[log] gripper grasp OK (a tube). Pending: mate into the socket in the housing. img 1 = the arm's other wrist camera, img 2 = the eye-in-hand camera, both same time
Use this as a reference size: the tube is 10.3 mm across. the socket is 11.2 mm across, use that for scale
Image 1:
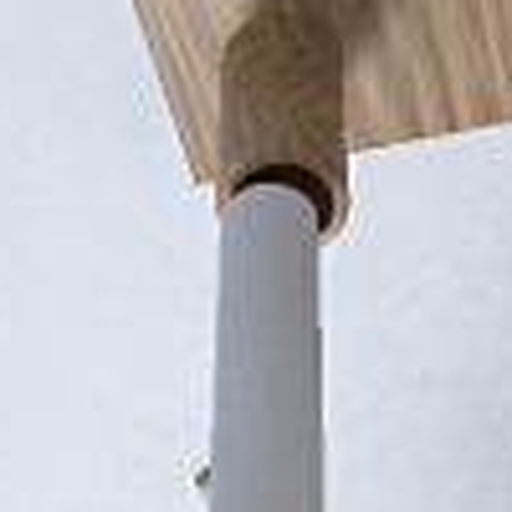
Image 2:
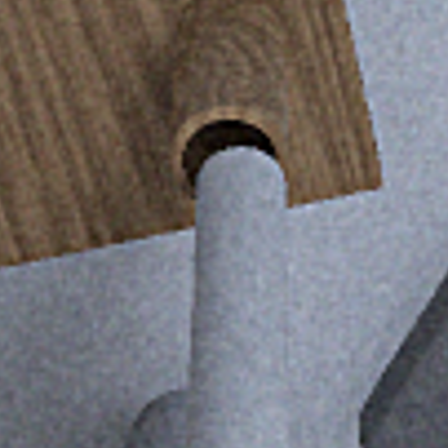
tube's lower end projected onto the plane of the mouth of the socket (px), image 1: (269, 202)

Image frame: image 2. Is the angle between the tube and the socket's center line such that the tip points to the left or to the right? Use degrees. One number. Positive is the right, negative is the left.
0
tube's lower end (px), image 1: (268, 225)
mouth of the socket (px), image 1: (282, 206)
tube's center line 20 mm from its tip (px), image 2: (240, 291)
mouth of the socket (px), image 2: (229, 161)
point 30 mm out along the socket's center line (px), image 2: (226, 321)

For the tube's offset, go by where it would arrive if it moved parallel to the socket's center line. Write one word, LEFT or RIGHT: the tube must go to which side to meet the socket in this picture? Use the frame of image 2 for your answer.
LEFT

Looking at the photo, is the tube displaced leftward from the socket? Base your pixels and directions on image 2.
No
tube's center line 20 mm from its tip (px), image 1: (268, 345)
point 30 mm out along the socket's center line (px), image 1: (282, 389)

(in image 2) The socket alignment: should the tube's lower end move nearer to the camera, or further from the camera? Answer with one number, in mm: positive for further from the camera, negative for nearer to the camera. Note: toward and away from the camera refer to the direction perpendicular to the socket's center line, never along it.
-0.5
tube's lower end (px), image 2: (241, 185)

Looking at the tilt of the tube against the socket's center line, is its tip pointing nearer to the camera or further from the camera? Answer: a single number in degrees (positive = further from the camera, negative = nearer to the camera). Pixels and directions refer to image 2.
0
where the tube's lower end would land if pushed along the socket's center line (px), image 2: (241, 165)
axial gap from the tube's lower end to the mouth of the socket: 4.2 mm
